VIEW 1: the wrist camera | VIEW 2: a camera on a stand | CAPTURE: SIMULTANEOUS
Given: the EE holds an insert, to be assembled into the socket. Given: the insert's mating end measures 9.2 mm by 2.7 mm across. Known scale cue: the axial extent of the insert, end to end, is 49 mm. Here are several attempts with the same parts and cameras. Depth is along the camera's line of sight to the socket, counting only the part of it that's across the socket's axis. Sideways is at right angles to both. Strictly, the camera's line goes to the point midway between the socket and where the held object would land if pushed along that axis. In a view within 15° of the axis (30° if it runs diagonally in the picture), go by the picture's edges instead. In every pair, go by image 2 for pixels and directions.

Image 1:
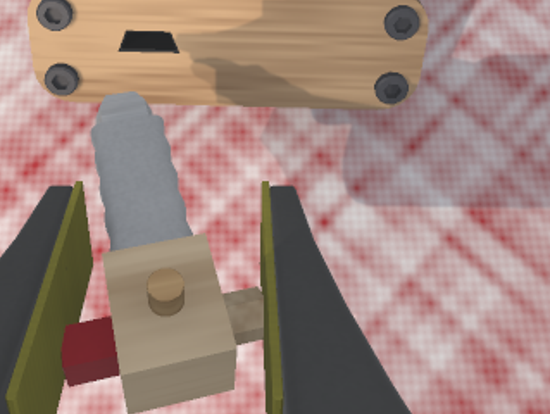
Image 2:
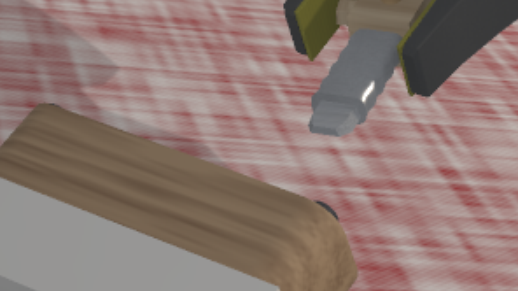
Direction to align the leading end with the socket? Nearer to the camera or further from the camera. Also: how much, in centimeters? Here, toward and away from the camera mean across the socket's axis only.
further, 0.17 cm
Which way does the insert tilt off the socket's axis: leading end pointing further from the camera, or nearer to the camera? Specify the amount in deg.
nearer, 21°
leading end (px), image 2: (324, 131)
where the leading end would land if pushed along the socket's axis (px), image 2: (261, 212)
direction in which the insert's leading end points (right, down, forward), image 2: [-0.30, 0.58, -0.76]

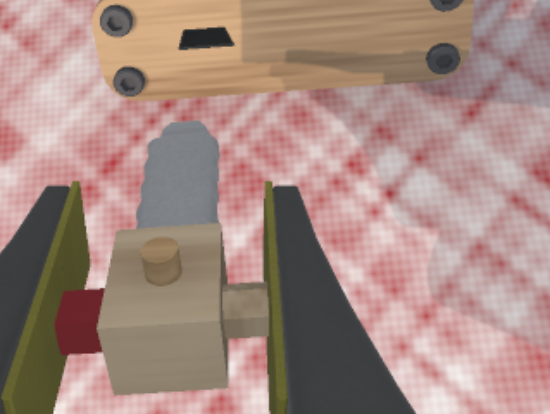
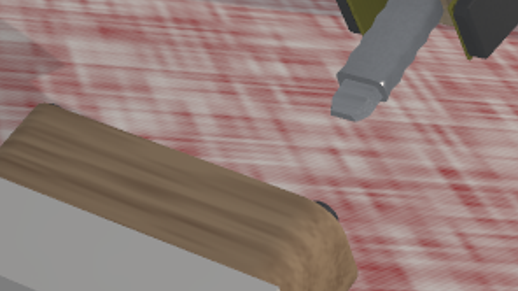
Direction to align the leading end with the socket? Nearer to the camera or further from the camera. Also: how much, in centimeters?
nearer, 0.09 cm
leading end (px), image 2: (342, 115)
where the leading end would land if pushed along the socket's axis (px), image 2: (261, 220)
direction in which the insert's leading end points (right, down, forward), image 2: [-0.46, 0.73, -0.50]

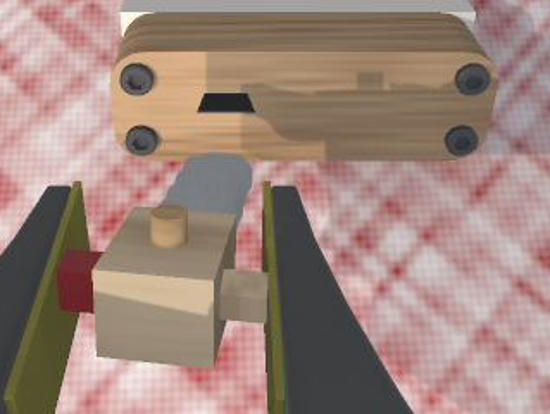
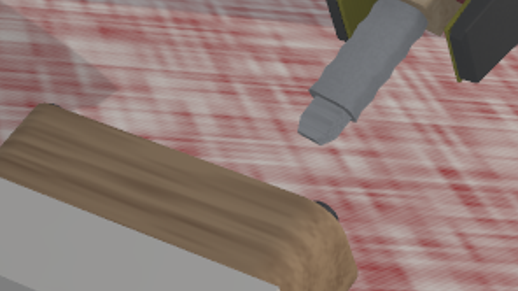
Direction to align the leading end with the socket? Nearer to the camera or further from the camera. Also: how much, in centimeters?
further, 0.02 cm
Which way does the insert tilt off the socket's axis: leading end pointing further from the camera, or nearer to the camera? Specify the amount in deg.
further, 15°
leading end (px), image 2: (307, 137)
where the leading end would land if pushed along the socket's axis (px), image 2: (251, 209)
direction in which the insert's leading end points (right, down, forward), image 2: [-0.58, 0.78, -0.25]
